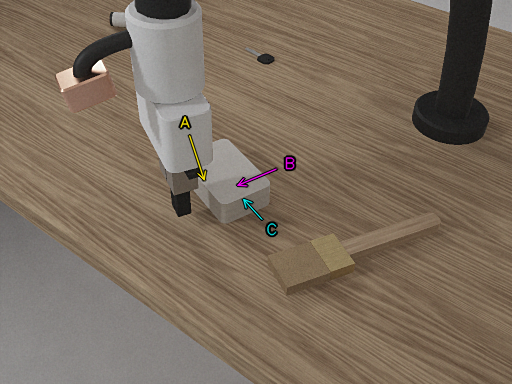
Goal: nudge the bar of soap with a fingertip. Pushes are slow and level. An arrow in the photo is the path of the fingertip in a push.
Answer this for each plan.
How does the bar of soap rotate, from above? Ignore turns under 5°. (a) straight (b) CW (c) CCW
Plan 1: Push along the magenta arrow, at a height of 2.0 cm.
b
